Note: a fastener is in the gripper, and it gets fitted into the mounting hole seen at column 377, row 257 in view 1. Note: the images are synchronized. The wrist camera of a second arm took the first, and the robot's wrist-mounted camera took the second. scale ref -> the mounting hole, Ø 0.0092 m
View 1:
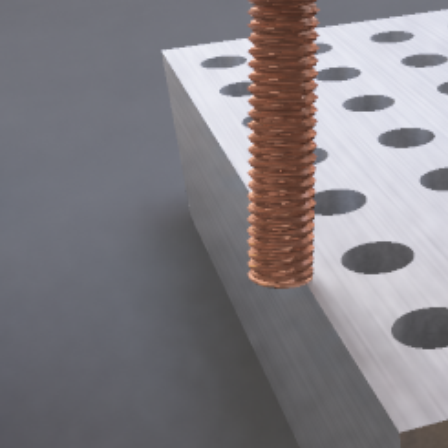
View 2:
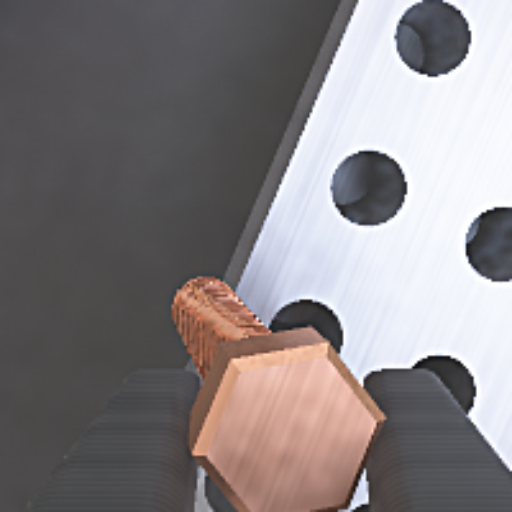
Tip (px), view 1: (280, 277)
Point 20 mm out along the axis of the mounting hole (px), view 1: (363, 103)
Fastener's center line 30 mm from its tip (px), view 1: (283, 24)
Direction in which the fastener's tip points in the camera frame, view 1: [-0.07, 0.93, 0.36]
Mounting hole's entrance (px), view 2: (305, 337)
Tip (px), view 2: (204, 308)
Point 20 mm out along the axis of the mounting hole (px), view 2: (319, 382)
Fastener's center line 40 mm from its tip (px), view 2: (270, 405)
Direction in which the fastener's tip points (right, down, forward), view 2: [-0.21, -0.04, 0.98]
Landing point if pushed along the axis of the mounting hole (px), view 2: (204, 307)
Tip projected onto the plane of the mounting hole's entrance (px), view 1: (281, 282)

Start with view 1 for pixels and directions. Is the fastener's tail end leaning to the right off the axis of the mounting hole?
Yes

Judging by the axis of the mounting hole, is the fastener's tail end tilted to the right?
Yes

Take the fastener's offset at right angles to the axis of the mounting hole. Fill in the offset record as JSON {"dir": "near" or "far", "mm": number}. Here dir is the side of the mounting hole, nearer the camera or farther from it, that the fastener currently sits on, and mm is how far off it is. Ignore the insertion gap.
{"dir": "near", "mm": 4.1}

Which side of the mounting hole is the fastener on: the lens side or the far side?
the lens side

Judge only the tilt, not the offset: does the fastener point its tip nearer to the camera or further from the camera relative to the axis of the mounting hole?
Nearer

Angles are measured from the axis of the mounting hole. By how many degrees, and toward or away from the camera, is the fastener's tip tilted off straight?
6 degrees, toward the camera.

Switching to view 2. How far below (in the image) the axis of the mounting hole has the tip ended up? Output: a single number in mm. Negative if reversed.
-3.8

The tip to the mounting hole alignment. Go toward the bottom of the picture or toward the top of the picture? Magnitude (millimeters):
Down, 3.8 mm

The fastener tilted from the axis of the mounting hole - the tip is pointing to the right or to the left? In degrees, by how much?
Left, 9°

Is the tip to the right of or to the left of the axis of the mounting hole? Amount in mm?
Left, 12.1 mm
